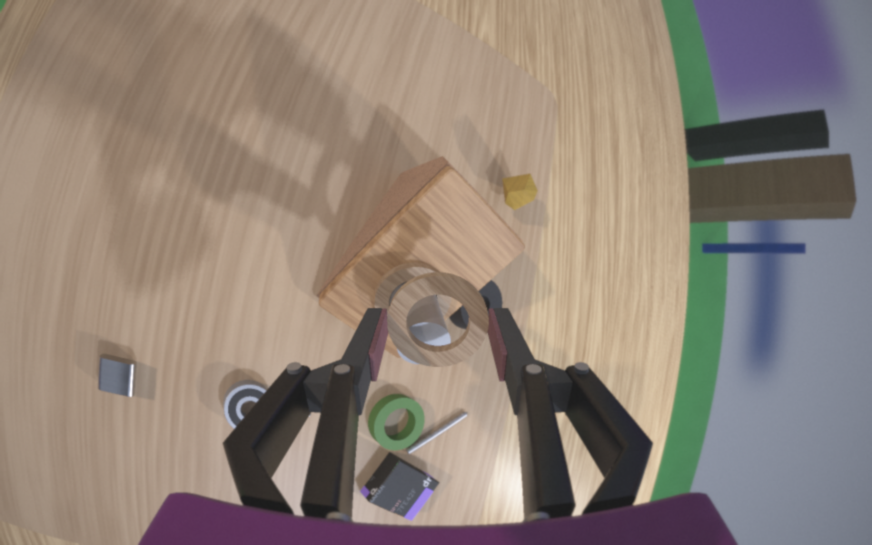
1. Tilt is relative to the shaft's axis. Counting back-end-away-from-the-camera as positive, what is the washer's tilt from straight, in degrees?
-12 degrees
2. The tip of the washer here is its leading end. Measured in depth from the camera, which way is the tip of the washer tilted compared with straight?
Away from the camera
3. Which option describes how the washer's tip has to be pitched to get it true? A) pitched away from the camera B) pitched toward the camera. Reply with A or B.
B
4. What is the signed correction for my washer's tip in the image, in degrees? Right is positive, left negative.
-8°
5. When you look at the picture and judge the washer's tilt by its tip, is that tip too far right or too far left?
The tip is too far right.
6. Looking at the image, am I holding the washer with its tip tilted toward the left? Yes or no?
No
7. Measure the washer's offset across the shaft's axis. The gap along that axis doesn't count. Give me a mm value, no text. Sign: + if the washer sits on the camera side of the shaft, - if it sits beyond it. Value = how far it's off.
16.8
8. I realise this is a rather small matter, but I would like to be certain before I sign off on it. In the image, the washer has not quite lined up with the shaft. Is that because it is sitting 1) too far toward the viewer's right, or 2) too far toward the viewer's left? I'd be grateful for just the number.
1
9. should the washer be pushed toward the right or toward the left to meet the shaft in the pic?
toward the left
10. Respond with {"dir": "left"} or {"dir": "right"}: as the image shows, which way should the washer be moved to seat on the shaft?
{"dir": "left"}
